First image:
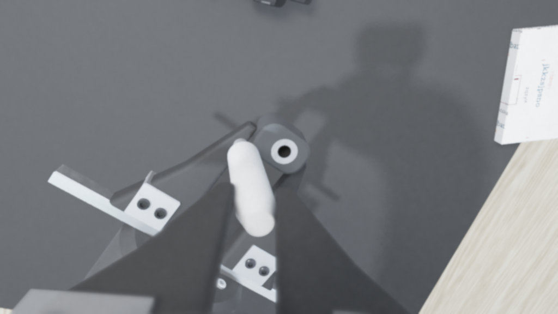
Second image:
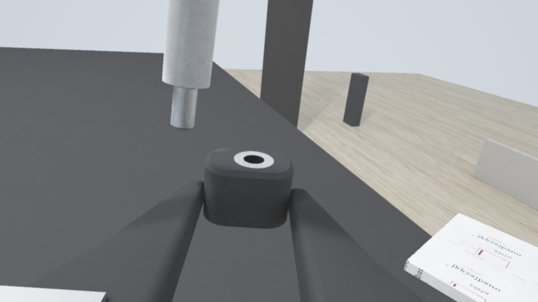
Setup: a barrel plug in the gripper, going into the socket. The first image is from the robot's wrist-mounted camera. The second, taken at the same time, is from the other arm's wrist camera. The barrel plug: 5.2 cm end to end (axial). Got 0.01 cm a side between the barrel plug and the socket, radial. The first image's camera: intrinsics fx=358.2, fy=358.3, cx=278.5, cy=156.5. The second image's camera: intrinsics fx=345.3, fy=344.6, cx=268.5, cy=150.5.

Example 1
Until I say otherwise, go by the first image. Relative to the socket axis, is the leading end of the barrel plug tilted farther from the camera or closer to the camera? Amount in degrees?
Closer, 1°
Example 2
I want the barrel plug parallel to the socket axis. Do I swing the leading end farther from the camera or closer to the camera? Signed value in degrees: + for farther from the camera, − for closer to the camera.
1
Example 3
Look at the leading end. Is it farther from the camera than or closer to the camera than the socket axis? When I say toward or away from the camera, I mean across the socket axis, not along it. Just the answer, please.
Closer
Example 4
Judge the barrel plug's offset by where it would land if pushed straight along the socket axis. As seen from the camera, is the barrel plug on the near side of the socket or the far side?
near
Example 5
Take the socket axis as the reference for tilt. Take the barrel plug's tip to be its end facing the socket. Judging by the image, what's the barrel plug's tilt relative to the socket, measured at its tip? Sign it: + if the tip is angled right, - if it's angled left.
-5°
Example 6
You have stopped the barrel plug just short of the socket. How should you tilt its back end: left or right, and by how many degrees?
Left, 5°
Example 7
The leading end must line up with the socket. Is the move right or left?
Right
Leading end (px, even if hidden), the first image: (240, 144)
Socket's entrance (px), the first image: (284, 151)
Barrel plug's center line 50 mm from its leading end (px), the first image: (258, 218)
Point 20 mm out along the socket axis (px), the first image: (290, 172)
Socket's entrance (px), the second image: (253, 159)
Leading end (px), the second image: (182, 127)
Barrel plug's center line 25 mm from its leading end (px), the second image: (192, 19)
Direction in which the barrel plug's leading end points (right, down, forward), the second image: [-0.17, 0.92, 0.34]
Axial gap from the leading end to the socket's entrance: 9.1 mm
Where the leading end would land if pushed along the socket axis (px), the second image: (182, 161)
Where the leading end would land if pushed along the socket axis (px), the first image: (240, 136)
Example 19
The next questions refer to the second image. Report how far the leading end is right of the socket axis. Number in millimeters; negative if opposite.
-18.5
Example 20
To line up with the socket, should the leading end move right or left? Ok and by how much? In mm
Right, 18.5 mm
